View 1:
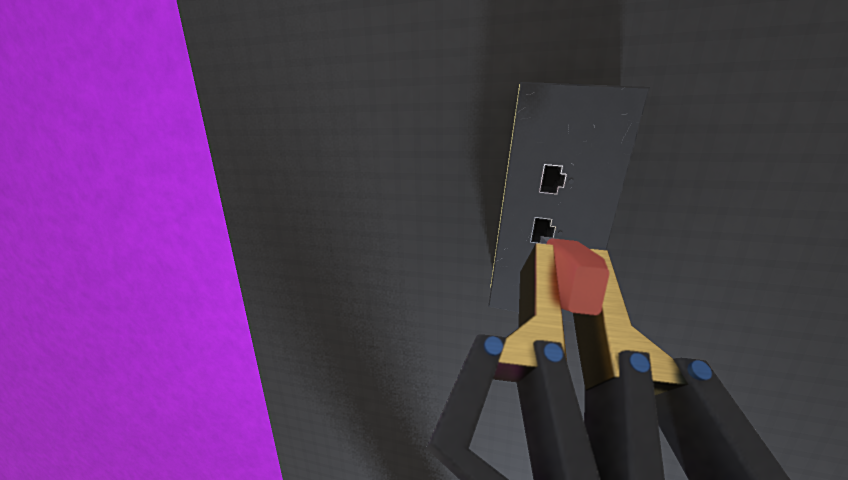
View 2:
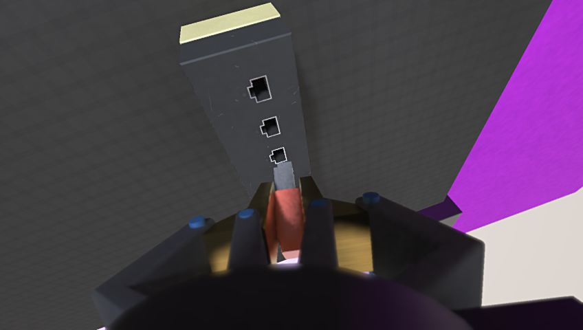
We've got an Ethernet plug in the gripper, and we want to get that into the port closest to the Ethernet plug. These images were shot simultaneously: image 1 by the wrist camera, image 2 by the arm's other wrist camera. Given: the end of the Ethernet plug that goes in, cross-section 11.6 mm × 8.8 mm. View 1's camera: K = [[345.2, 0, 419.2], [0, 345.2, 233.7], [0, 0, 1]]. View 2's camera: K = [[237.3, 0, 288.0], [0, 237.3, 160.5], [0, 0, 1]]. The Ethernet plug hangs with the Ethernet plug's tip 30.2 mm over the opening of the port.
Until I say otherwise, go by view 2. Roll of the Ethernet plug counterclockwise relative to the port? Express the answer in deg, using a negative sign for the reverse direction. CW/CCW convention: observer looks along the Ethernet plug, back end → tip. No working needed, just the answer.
-0.9

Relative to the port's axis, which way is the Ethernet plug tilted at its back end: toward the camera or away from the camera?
away

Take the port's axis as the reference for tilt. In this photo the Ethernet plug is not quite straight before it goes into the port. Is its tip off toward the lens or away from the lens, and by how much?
Toward the lens, 7.4°

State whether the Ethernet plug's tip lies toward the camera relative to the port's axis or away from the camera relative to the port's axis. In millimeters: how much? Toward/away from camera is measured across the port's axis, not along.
away, 2 mm

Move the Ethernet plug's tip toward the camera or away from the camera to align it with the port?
toward

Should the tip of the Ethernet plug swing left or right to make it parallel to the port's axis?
left

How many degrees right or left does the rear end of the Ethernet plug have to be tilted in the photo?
11.0° right.
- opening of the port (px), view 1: x=540, y=230
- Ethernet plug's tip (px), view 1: x=546, y=251
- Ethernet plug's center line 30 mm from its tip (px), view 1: x=575, y=278
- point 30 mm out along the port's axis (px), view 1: x=545, y=255
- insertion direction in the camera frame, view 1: [0.26, -0.33, 0.91]
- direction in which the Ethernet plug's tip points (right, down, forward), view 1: [0.07, -0.22, 0.97]
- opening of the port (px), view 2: x=271, y=127
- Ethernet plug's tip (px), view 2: x=285, y=168
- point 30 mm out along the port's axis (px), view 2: x=285, y=165
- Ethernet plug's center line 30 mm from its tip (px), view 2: x=292, y=229
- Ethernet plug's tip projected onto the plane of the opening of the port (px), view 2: x=272, y=129
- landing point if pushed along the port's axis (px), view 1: x=541, y=227
